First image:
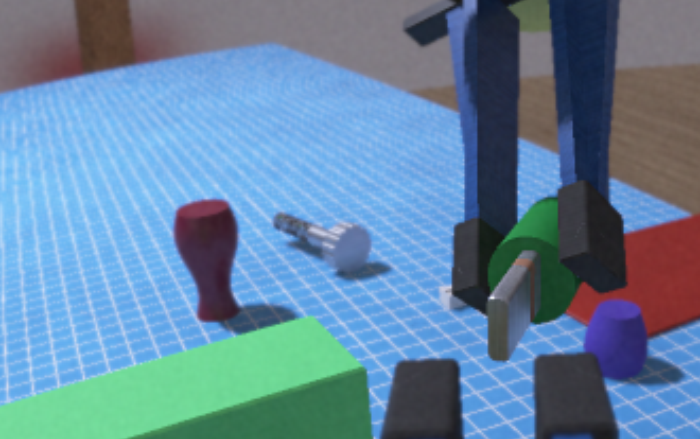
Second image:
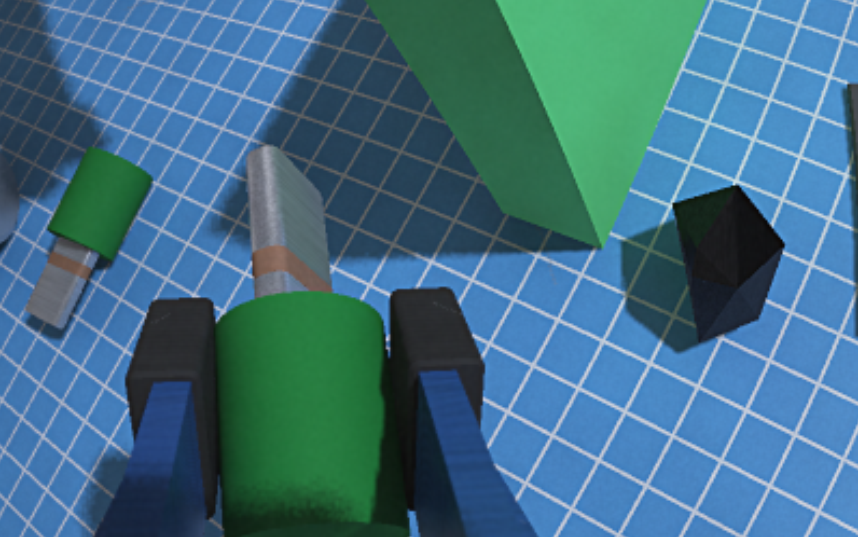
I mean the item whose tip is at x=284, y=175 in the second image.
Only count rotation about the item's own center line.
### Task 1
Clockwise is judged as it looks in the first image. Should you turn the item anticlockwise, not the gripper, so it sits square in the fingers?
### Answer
yes
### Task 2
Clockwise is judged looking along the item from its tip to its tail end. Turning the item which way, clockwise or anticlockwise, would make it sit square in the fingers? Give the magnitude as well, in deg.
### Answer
anticlockwise, 26°
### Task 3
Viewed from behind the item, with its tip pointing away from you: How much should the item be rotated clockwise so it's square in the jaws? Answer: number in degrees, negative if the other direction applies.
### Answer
26
